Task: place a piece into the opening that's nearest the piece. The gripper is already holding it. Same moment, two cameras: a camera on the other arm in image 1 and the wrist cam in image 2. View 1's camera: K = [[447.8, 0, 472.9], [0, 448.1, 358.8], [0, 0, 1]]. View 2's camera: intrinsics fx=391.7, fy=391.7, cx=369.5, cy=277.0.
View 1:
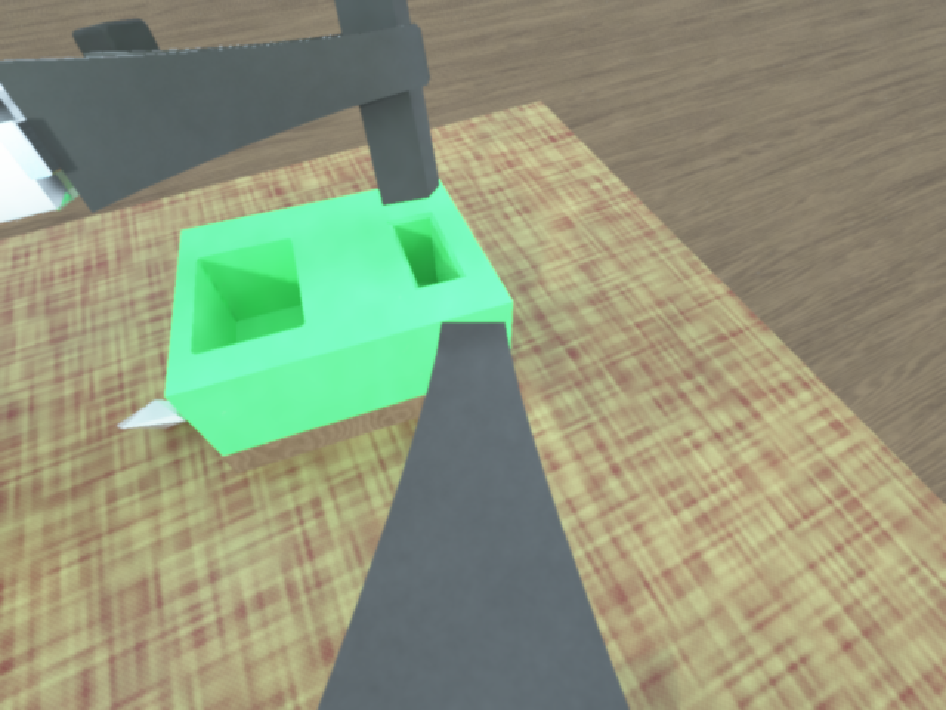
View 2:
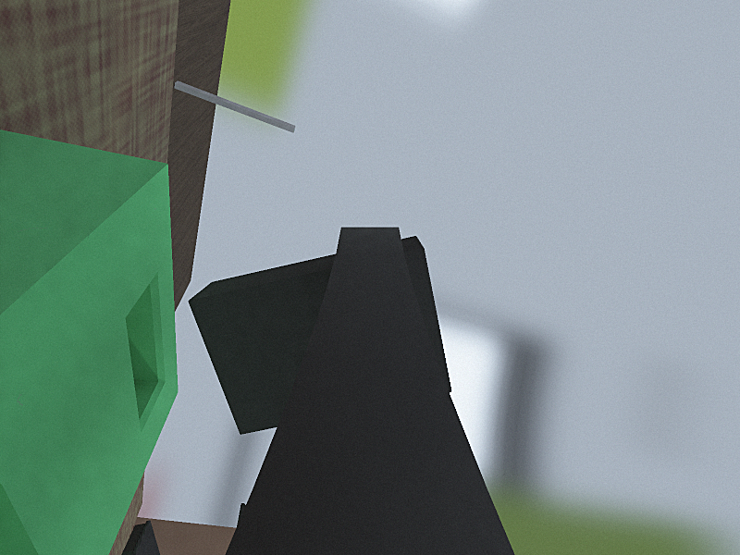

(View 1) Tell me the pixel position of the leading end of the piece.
x=414, y=194
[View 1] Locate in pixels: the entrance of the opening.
x=424, y=247
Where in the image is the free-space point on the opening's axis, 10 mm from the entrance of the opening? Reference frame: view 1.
x=421, y=229
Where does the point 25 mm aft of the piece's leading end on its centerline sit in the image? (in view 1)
x=402, y=134
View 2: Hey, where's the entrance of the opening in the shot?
x=149, y=355
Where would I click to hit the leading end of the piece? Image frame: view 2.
x=224, y=357
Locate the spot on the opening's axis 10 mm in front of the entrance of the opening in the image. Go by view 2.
x=178, y=359
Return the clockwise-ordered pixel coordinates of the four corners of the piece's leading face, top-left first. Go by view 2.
x=187, y=300, x=210, y=282, x=254, y=402, x=239, y=434
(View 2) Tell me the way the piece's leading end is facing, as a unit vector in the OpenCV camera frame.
[-0.97, 0.22, 0.06]
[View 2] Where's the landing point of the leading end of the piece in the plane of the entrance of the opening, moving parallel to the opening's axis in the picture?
x=147, y=348
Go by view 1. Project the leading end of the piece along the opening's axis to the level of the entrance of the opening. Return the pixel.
x=421, y=242
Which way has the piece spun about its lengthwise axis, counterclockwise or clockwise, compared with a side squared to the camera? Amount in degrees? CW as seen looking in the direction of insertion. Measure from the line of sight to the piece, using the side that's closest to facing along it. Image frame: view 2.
24° counterclockwise
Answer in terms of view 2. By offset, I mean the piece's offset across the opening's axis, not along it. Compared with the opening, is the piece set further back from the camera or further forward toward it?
Further forward
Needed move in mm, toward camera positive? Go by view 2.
-3.4 mm
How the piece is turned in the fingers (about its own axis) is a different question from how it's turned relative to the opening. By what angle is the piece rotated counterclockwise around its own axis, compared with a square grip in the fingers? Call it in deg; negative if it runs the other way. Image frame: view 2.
-19
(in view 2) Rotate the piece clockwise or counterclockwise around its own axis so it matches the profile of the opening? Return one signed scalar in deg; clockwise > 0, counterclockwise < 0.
-18
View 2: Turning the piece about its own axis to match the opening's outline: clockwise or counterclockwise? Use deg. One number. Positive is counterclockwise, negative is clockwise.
+18
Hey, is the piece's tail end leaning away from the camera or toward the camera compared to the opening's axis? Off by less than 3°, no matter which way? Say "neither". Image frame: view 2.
toward
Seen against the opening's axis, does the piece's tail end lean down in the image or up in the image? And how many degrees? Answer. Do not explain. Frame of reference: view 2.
18° up
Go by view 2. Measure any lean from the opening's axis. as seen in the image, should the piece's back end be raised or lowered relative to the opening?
it should be lowered.
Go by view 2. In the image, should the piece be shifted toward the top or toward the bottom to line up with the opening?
Toward the bottom
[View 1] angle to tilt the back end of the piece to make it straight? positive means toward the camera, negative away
+26°
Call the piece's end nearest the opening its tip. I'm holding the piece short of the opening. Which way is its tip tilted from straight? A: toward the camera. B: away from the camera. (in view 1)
A
